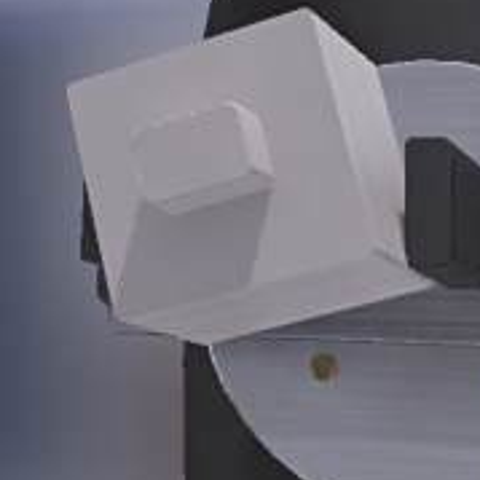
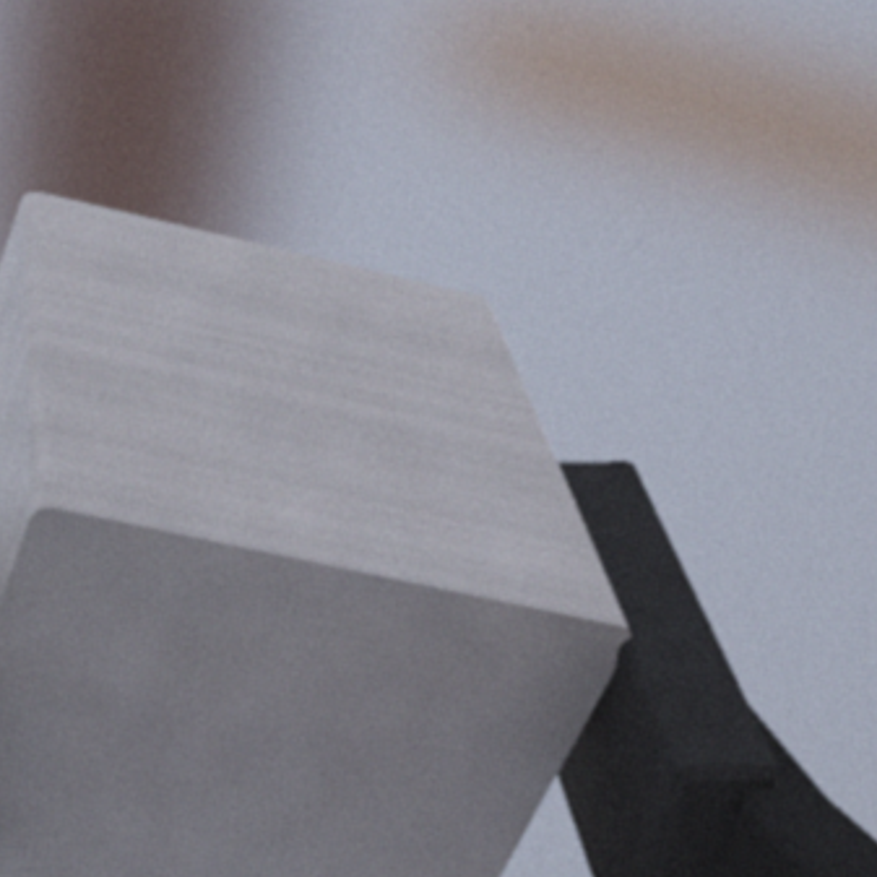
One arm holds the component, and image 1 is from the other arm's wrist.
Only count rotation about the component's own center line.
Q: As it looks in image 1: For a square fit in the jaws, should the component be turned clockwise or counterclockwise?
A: clockwise

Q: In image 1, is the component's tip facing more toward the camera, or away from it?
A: toward

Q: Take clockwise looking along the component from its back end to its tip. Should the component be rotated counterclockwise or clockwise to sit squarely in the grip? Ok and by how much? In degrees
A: counterclockwise, 16 deg
